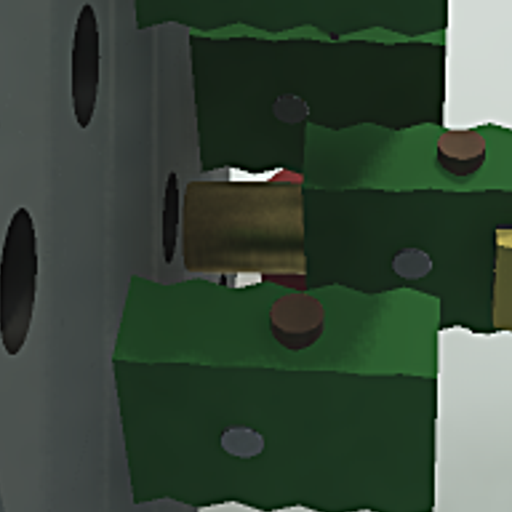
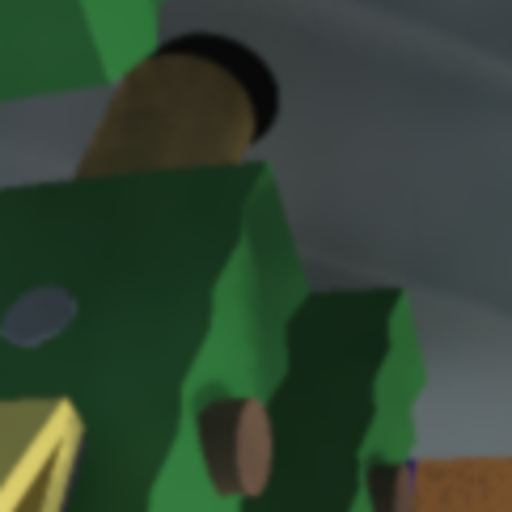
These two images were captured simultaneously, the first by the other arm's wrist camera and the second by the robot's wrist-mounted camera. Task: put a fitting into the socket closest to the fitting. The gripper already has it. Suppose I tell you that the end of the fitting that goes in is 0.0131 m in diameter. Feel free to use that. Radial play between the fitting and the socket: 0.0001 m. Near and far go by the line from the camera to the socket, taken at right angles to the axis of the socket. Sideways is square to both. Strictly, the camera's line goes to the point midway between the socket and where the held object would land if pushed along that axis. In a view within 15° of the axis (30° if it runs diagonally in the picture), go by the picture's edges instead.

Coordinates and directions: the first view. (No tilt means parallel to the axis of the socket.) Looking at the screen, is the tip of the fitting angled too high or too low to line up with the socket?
Too low
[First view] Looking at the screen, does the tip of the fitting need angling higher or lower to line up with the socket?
Higher
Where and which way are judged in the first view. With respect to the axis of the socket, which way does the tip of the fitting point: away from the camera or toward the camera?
toward
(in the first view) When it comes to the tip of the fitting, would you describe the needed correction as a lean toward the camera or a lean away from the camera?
Away
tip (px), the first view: (188, 226)
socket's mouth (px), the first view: (170, 217)
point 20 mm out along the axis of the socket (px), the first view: (309, 223)
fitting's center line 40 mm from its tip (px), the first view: (468, 229)
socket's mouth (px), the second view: (209, 93)
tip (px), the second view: (185, 110)
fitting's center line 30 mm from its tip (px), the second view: (81, 360)
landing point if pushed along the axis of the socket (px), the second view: (192, 95)
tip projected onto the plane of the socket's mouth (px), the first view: (171, 225)
